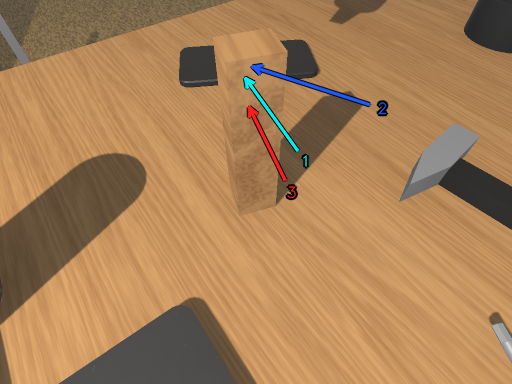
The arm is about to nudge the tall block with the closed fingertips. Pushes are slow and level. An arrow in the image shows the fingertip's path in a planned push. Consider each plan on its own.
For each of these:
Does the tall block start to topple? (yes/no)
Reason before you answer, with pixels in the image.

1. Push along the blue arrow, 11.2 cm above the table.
Center of mass: (251, 141)
Path: (369, 104) to (253, 66)
The push is 11.2 cm up, and the edge of the base is 1.8 cm past the center of mass.
Tipping takes table friction over about 0.2, and most tables have more.
Answer: yes

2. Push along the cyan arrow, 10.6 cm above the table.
Center of mass: (251, 141)
Path: (297, 150) to (245, 78)
The push is 10.6 cm up, and the edge of the base is 1.2 cm past the center of mass.
Tipping takes table friction over about 0.1, and most tables have more.
Answer: yes
